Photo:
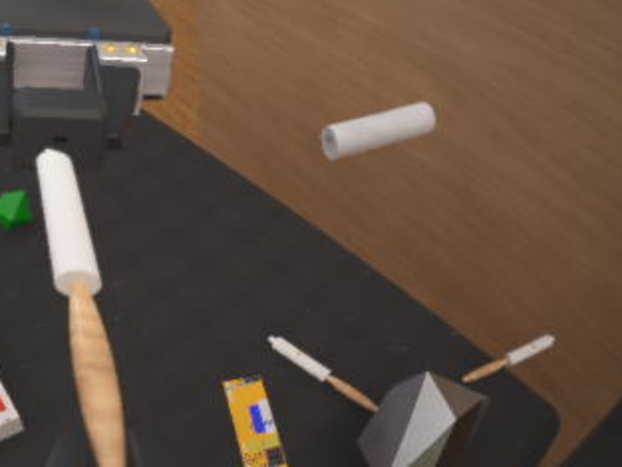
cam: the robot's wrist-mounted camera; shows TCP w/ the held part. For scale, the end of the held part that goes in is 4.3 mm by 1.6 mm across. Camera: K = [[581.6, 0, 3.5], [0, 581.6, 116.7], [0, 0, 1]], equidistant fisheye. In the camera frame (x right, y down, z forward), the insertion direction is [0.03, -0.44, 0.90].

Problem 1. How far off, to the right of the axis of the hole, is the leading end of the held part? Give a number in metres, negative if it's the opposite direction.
-0.0028

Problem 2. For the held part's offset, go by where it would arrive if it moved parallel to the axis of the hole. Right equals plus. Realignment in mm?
2.8 mm

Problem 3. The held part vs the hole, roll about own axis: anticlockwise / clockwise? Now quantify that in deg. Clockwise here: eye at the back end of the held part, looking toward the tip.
Can't tell exactly from this view: somewhere between 30.0° clockwise and 5.0° anticlockwise. I'd look again from closer, or from another side.

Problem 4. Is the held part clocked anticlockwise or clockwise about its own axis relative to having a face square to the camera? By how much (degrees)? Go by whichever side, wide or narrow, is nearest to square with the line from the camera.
Can't tell exactly from this view: probably between 40.0° clockwise and 5.0° clockwise. A closer look or another angle would help.

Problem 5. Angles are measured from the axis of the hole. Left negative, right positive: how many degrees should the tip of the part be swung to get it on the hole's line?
3.2°

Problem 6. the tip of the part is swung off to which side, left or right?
left
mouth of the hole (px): (60, 139)
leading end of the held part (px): (52, 152)
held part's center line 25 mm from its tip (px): (63, 207)
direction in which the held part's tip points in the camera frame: [-0.03, -0.45, 0.89]
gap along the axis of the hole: 0.0072 m
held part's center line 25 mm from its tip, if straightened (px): (57, 206)
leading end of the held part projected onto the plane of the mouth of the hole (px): (50, 139)
